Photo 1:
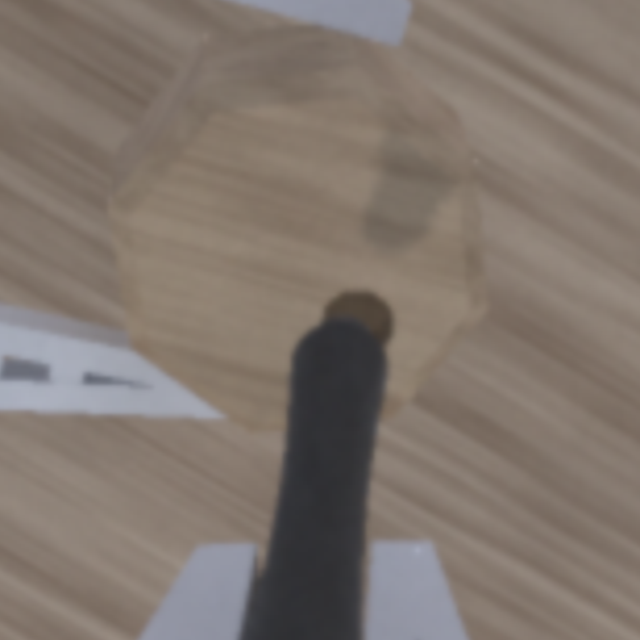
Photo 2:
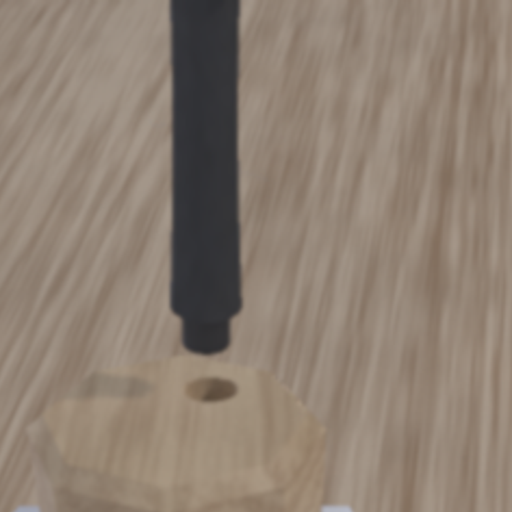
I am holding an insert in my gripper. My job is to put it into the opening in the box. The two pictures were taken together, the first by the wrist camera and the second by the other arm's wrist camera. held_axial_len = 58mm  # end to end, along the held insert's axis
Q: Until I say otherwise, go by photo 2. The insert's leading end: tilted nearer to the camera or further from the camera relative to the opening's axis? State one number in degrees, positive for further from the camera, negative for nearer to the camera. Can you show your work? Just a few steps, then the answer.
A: Leading end at (206, 343)
30 mm back along its center line: (205, 65)
If it were straight, that would be at (196, 58)
The difference has a component of 5.5 px nearer to the camera
At about 2.03 px/mm, that's 5.5 / 2.03 = 2.7 mm
Its rear end leans asin(2.7 / 30) = 5° that way, so its leading end points further from the camera
Final answer: 5

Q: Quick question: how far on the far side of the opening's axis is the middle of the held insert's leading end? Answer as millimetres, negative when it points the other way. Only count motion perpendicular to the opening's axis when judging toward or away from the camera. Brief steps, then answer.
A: Photo 2: leading end at (206, 343), opening at (210, 388)
Photo 1: leading end at (342, 345), opening at (357, 325)
Let g be the gap along the axis, d the offset away from photo 2's camera, and s the offset to the right in photo 2
s ≈ -0.4 mm
In photo 2 it looks 5.2 mm out along the axis: 0.89 g + 0.46 d = 5.2
In photo 1 it looks -1.5 mm across the axis (right is positive): 0.93 d - 0.37 s = -1.5
Solving: g = 6.8 mm, d = -1.8 mm
Final answer: -1.8
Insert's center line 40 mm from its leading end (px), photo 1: (313, 572)
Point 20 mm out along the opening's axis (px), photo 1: (370, 416)
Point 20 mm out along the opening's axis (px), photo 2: (205, 224)
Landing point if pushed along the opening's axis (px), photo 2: (207, 396)
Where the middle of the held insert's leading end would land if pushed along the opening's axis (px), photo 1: (338, 316)
